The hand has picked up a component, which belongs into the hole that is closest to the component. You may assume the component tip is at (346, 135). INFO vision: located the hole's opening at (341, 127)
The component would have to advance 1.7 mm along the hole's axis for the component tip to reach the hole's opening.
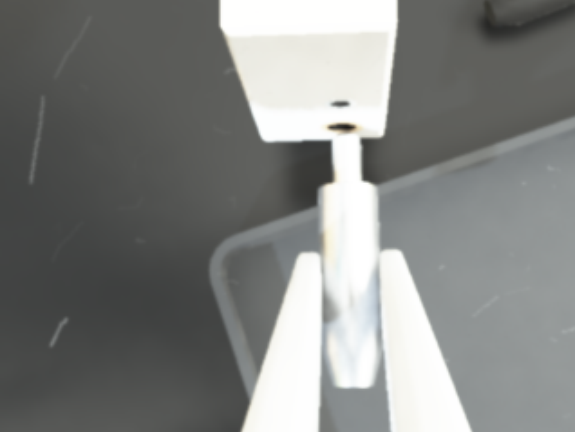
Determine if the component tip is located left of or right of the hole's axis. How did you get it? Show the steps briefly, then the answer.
Tip at (346, 135), hole at (341, 127)
Gap along the axis ≈ 1.7 mm
Pushed straight in, it lands at (345, 126)
Its miss has a component of 4.3 px right
Scale that way ≈ 5.0 px/mm
Offset = 4.3 / 5.0 = 0.9 mm
=> Right
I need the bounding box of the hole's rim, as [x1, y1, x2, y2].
[326, 122, 356, 131]
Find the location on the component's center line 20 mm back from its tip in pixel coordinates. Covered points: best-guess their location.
(349, 233)
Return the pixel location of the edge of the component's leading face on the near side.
(346, 132)
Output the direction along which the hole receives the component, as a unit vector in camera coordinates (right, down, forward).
[-0.03, -0.99, 0.16]
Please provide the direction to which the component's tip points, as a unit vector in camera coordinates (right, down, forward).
[-0.03, -0.99, 0.16]
